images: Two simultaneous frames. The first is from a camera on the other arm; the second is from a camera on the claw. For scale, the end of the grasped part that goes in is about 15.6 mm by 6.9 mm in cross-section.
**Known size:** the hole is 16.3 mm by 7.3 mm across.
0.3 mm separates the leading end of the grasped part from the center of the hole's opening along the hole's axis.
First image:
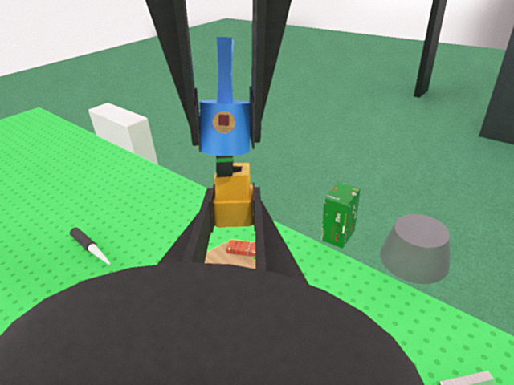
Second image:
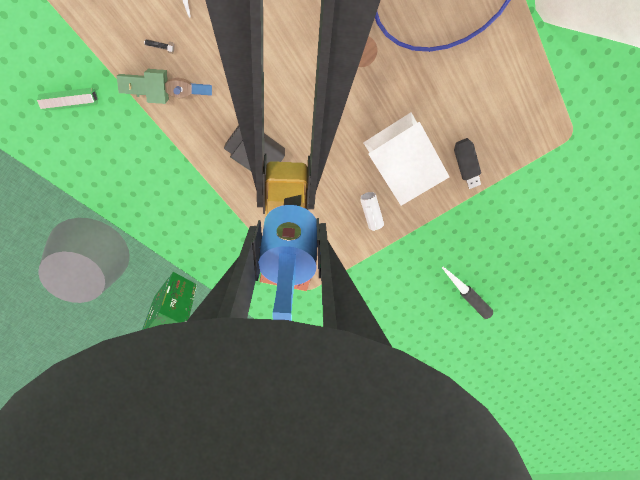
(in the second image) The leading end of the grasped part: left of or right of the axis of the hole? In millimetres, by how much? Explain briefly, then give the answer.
Tip at (292, 207), hole at (285, 222)
Gap along the axis ≈ 0.3 mm
Pushed straight in, it lands at (292, 206)
Its miss has a component of 7.1 px right
Scale that way ≈ 2.39 px/mm
Offset = 7.1 / 2.39 = 3.0 mm
So: right, 3.0 mm

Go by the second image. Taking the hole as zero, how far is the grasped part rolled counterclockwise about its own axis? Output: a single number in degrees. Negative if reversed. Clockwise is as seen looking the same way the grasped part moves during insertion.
1

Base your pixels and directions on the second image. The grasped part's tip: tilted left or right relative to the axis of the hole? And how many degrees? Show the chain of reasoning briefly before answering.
Tip at (292, 207)
50 mm back along its center line: (283, 310)
If it were straight, that would be at (291, 310)
The difference has a component of 8.1 px left
At about 2.94 px/mm, that's 8.1 / 2.94 = 2.8 mm
Its rear end leans asin(2.8 / 50) = 3° that way, so its tip points right
So: right, 3°

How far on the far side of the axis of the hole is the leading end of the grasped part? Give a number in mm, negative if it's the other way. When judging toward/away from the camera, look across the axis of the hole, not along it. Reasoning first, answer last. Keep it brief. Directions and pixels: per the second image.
The second image: tip at (292, 207), hole at (285, 222)
The first image: tip at (225, 173), hole at (232, 169)
Let g be the gap along the axis, d the offset away from the second image's camera, and s the offset to the right in the second image
s ≈ 3.0 mm
In the second image it looks -6.3 mm out along the axis: 0.72 g + 0.69 d - 0.01 s = -6.3
In the first image it looks -1.8 mm out along the axis: 0.97 g + 0.23 d + 0.01 s = -1.8
Solving: g = 0.4 mm, d = -9.5 mm
So: -9.5
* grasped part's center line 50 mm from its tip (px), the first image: (225, 54)
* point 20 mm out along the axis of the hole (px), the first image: (230, 126)
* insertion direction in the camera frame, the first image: [0.03, 0.95, 0.30]
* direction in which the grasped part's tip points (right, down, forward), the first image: [-0.03, 0.96, 0.29]
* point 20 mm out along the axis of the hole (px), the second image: (284, 258)
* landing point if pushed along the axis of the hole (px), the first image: (225, 174)
